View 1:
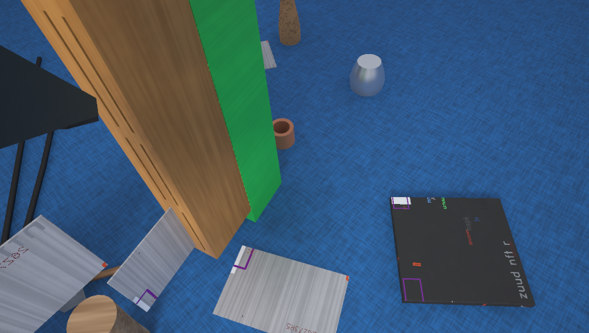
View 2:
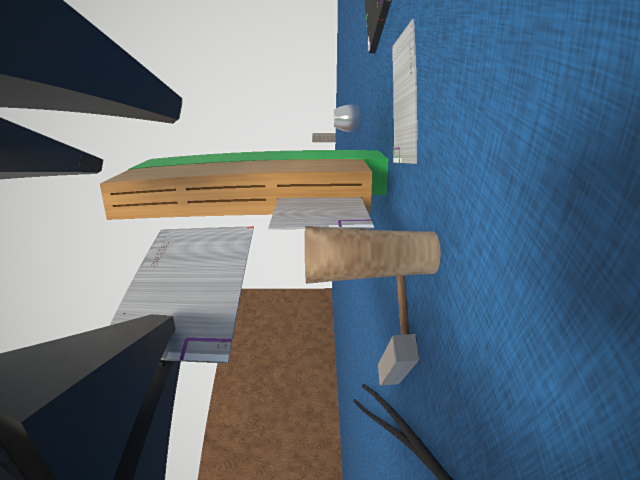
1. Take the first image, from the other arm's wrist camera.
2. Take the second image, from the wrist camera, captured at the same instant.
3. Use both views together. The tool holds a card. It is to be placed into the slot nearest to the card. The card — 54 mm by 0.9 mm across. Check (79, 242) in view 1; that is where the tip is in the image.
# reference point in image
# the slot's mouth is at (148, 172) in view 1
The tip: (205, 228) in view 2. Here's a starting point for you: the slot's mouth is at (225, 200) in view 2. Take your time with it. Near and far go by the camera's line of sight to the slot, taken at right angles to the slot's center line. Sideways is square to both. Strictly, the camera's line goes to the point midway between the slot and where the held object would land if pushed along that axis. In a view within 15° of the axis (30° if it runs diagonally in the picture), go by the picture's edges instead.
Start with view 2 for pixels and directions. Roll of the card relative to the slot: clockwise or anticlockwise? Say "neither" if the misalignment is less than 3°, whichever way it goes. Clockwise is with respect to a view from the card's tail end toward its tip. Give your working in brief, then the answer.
Across its tip, its midline runs from (163, 229) to (251, 226)
Matched to the slot, that would run from (163, 229) to (251, 226)
So it's rolled about 0°
So: neither
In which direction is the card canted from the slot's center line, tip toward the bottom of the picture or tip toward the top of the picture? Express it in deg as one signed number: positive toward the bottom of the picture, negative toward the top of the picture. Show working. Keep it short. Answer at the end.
Tip at (205, 228)
50 mm back along its center line: (180, 291)
If it were straight, that would be at (172, 273)
The difference has a component of 19.9 px toward the bottom of the picture
At about 2.09 px/mm, that's 19.9 / 2.09 = 9.5 mm
Its tail end leans asin(9.5 / 50) = 11° that way, so its tip points toward the top of the picture
So: -11
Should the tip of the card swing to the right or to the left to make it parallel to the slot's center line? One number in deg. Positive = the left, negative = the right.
-2
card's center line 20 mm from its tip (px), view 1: (38, 276)
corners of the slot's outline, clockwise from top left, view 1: (125, 138), (127, 139), (166, 200), (164, 198)
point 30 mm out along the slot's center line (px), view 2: (213, 216)
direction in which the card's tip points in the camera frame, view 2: [-0.05, -0.57, 0.82]
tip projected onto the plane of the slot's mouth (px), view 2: (225, 202)
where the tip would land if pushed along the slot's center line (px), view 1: (145, 171)
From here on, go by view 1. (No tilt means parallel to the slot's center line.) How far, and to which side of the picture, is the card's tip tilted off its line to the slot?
7° to the right
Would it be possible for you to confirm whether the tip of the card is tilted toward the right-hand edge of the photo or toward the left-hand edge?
It is tilted toward the right-hand edge.
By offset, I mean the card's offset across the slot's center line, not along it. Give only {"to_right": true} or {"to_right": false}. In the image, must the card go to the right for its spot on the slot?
{"to_right": true}
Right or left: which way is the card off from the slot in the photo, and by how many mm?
Left, 1.4 mm
